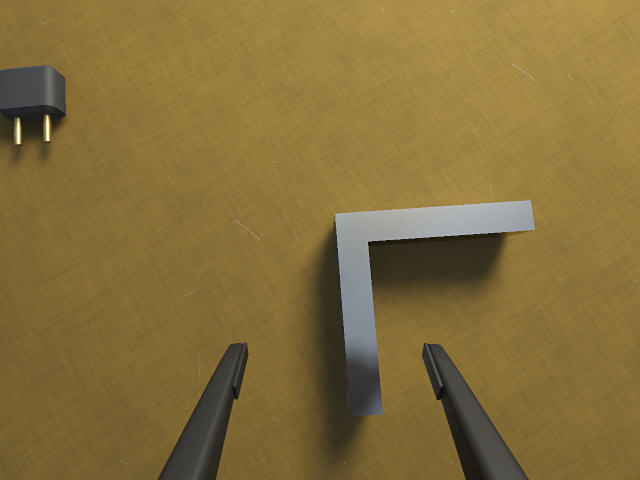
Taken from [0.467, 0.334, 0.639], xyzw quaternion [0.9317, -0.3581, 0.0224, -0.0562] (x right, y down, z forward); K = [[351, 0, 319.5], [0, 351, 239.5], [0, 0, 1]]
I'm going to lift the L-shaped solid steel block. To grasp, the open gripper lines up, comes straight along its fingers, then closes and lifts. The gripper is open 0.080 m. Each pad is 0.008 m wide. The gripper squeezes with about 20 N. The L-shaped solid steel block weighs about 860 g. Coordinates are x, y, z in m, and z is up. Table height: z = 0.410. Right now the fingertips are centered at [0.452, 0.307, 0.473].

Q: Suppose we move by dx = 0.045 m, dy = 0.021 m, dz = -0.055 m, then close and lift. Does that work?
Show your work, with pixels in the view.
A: Open fingertips: [299, 257] and [426, 257]
Their height above the table: 0.009 m
Way in: clear.
The fingers overlap it by 0.029 m from their tips.
Width at the pads: 0.017 m
Once gripped, the pads press on it head-on.
Weight: about 860 g
Center of mass: [395, 269]
The pads can hold that.
Answer: Yes.

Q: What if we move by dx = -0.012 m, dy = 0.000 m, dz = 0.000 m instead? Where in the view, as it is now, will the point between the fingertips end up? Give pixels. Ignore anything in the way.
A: [315, 367]

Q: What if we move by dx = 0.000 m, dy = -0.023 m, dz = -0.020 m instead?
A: [363, 375]

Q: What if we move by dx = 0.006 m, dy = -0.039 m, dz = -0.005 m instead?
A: [400, 402]

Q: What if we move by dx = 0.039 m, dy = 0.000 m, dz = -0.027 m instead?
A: [386, 289]
